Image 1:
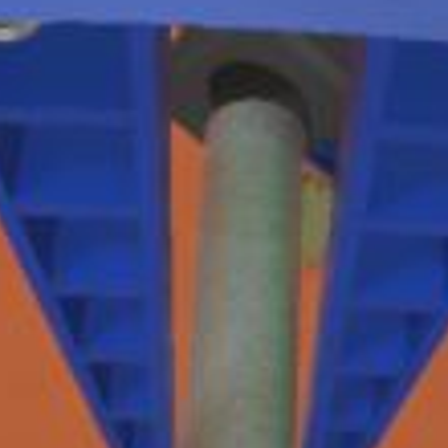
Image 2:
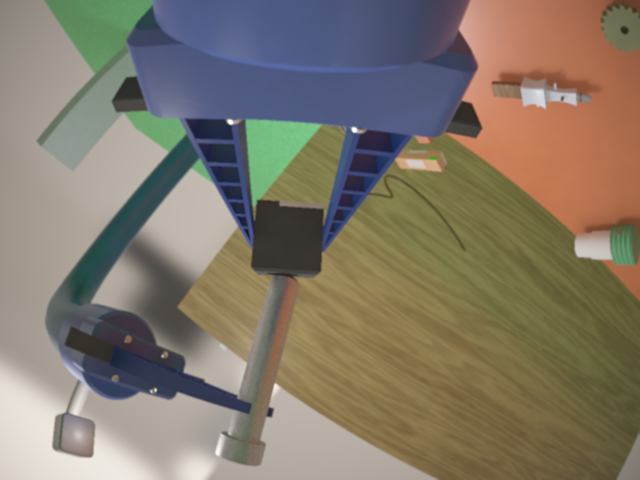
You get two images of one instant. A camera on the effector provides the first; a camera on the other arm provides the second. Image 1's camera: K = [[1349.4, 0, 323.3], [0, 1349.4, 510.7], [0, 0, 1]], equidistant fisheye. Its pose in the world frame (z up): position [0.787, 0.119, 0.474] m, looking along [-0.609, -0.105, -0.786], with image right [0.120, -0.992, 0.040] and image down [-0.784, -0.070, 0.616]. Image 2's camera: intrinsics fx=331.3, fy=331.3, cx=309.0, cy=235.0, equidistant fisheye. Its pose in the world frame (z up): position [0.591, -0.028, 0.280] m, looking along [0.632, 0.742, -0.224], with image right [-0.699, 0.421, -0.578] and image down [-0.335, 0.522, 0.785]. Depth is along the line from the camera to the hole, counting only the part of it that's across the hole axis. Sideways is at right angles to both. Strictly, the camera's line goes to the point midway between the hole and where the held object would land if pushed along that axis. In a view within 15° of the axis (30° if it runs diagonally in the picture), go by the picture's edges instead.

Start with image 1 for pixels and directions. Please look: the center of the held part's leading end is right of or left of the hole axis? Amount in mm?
Right, 2 mm
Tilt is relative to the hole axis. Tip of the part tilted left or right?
Left
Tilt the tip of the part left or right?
Right
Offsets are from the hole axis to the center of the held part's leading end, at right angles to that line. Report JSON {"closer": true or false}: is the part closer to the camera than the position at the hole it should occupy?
{"closer": false}
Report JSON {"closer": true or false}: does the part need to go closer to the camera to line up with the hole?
{"closer": true}
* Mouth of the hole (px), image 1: (258, 102)
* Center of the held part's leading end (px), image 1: (256, 124)
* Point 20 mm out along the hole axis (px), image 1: (209, 187)
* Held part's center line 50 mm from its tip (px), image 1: (241, 381)
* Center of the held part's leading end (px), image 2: (286, 278)
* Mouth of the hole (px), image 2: (283, 274)
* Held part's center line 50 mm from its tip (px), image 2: (262, 367)
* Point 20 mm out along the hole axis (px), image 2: (281, 310)
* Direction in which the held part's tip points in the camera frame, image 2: [0.22, -0.85, 0.48]
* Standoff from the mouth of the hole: 2 mm
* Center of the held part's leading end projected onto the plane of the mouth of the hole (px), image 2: (286, 274)
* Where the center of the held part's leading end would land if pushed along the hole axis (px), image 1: (261, 116)
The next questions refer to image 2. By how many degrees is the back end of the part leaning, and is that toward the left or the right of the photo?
11°, toward the left.
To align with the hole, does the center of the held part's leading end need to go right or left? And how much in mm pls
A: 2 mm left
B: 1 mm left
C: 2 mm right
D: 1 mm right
A
